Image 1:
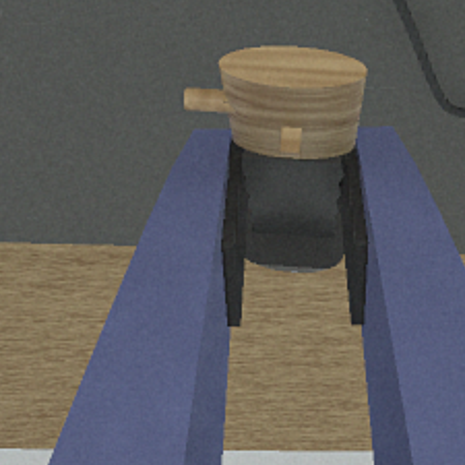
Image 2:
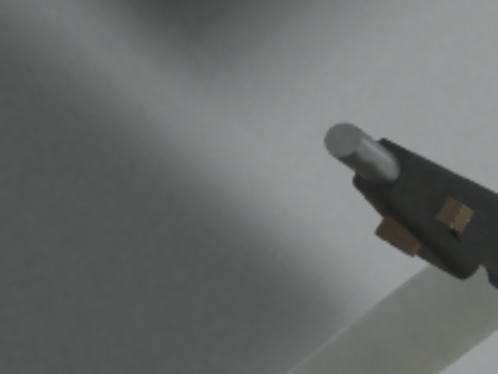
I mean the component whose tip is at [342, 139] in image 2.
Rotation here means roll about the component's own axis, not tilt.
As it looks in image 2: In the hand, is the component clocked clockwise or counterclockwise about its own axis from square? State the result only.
counterclockwise
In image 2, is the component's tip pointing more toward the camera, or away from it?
toward
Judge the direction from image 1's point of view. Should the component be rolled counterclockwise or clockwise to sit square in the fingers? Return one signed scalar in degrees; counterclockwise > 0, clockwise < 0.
5.0
